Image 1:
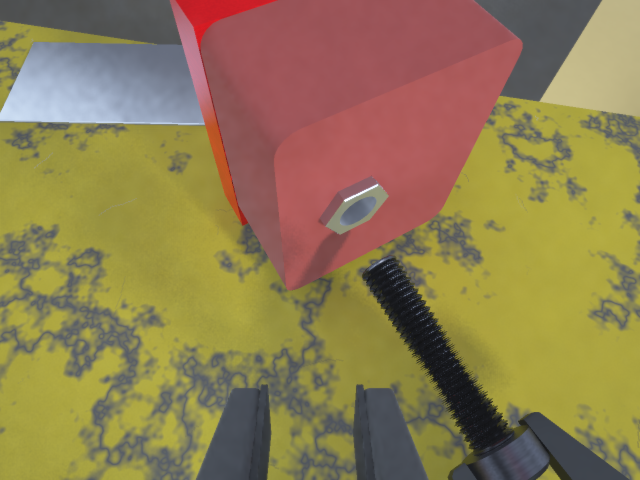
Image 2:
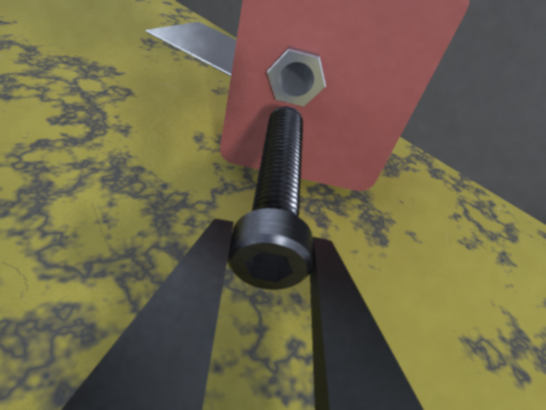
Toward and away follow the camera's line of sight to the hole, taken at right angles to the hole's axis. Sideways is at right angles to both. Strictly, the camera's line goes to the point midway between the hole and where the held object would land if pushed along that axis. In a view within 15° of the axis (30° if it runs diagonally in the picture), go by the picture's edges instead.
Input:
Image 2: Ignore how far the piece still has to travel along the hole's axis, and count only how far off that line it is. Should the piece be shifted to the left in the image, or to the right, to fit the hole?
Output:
It should be shifted to the right.
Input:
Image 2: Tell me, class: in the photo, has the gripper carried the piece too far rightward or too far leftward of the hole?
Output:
It has carried it too far leftward.
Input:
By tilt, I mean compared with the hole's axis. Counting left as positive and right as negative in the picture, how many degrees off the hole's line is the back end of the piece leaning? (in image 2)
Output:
2°
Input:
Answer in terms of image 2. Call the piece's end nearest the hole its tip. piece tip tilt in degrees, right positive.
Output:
2
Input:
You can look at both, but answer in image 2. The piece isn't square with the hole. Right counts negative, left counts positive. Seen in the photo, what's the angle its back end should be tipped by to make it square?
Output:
-2°
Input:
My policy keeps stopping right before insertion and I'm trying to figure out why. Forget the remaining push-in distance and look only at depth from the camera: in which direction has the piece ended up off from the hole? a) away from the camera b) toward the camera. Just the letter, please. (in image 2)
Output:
a
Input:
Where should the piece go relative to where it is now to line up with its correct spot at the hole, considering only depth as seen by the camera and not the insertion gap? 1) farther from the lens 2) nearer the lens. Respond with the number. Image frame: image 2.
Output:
2
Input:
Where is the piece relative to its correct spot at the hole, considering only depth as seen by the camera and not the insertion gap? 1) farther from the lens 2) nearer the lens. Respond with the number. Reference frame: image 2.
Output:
1
